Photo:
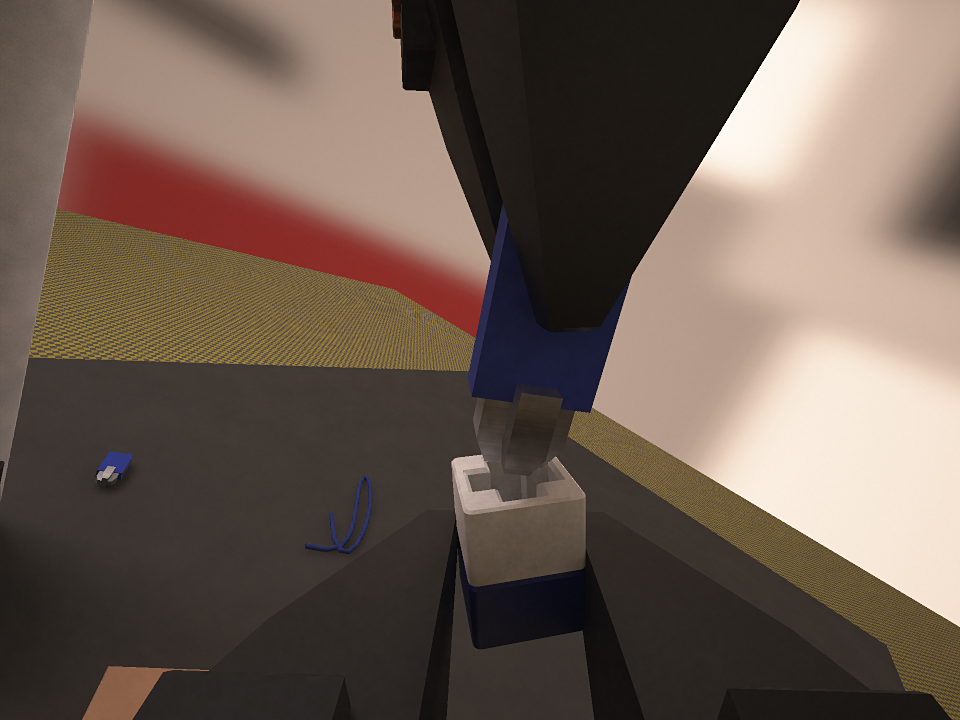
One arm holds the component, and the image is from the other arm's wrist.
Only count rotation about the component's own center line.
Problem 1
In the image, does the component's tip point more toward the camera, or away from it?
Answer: away
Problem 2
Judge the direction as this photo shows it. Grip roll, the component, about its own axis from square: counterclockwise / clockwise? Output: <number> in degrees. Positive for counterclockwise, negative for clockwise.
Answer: -2
